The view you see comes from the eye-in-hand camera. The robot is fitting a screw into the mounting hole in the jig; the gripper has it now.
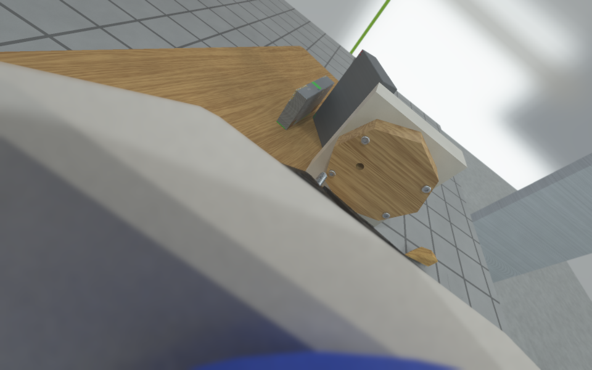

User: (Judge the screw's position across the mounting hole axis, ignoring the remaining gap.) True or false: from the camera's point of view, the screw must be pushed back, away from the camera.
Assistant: True
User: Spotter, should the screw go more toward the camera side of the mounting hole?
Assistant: No
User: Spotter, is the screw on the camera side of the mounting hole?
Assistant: Yes
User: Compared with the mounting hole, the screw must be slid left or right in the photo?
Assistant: Right
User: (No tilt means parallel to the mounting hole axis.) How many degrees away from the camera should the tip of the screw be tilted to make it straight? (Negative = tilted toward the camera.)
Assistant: -9°
